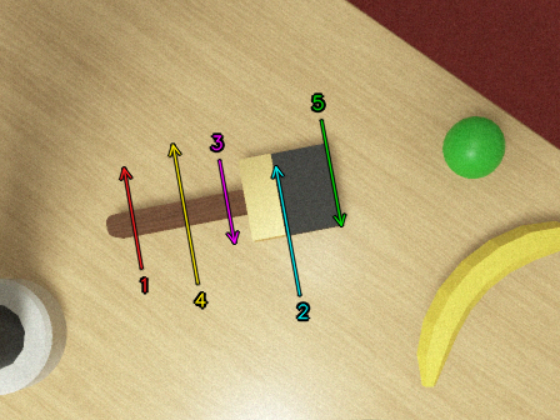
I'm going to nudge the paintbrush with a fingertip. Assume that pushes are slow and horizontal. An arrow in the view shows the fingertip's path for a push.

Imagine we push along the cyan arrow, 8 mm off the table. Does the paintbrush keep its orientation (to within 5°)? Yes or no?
No

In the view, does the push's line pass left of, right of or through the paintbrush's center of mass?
Right of it
